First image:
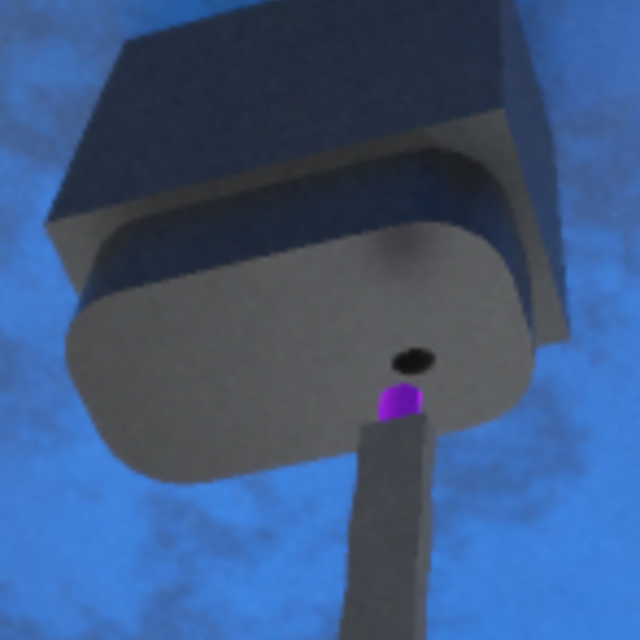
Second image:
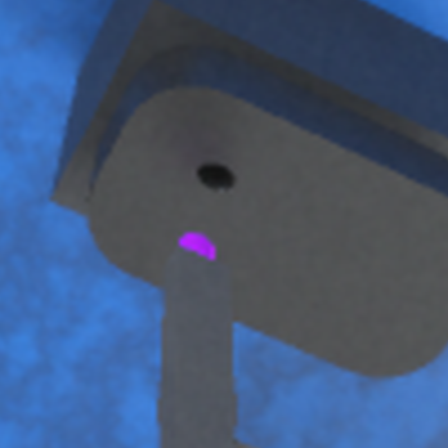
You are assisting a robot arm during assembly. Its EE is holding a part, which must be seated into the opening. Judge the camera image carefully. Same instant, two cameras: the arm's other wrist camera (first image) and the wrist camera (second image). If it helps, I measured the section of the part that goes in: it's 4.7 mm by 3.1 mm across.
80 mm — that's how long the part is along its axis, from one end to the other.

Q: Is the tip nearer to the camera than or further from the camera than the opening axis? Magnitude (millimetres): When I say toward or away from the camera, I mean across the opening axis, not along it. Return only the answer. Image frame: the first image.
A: Nearer, 4.6 mm
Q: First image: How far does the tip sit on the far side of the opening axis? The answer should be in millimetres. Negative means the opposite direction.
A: -4.6
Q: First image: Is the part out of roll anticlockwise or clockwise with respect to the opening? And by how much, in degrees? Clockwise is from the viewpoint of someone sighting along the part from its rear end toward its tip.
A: Hard to tell from this view: somewhere between 8 deg clockwise and 24 deg anticlockwise. I'd look again from closer, or from another side.
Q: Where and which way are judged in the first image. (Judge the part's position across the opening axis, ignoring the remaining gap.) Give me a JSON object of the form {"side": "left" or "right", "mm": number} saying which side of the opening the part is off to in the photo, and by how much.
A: {"side": "left", "mm": 1.2}
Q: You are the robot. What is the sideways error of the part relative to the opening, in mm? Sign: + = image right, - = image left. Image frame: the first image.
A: -1.2 mm
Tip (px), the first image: [401, 395]
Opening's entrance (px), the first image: [413, 362]
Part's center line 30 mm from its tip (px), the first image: [387, 584]
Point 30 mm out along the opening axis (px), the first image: [404, 532]
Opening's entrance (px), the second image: [216, 177]
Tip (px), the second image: [197, 245]
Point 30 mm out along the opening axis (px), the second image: [217, 277]
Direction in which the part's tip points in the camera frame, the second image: [0.00, -0.35, 0.94]
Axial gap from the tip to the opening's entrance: 12.7 mm
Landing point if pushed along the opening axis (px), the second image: [197, 204]
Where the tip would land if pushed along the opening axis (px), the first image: [405, 329]
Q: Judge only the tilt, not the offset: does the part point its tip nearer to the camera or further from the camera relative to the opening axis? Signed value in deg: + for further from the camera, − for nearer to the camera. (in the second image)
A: 0
